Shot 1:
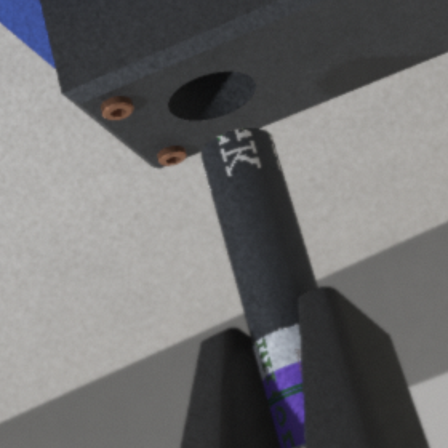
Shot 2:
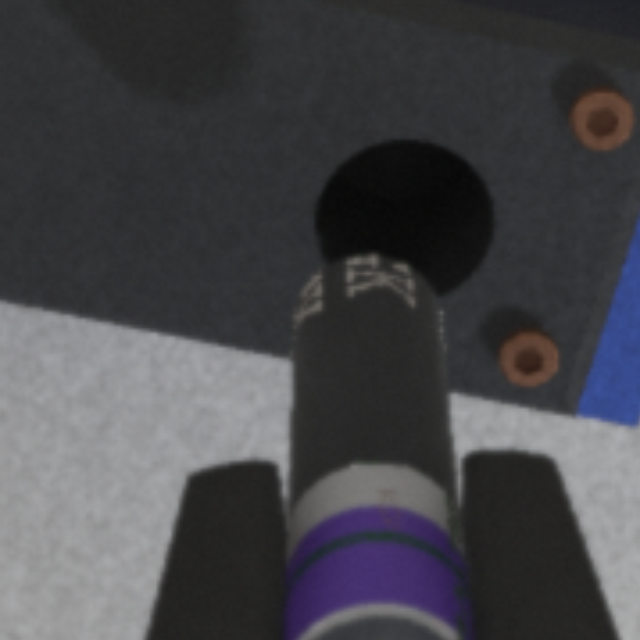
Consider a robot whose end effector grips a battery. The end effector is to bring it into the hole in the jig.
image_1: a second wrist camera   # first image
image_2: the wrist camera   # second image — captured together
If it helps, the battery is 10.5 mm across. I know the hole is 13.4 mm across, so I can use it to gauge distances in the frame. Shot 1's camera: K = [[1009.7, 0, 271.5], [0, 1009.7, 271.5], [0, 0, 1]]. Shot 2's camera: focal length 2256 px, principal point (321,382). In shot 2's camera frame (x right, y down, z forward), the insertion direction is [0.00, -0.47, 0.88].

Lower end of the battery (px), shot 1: (236,145)
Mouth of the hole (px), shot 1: (212,96)
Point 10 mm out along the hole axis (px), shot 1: (229,156)
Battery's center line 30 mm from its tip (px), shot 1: (294,344)
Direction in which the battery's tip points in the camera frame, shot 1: [-0.26, -0.91, 0.32]
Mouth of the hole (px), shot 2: (404,223)
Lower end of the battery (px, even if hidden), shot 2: (367,320)
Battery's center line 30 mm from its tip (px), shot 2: (375,549)
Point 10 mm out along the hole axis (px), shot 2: (408,281)
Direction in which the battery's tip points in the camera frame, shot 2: [0.00, -0.47, 0.88]
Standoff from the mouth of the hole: 10.4 mm
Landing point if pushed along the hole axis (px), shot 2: (365,257)
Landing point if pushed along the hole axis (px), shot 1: (217,81)
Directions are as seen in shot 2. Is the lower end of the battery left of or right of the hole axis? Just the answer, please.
Left
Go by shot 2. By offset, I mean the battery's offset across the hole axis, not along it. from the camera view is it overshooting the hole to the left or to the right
to the left
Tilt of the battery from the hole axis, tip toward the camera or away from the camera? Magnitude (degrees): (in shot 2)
0 degrees
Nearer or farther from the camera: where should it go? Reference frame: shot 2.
nearer
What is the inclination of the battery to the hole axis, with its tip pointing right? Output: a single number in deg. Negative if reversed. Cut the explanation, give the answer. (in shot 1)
0
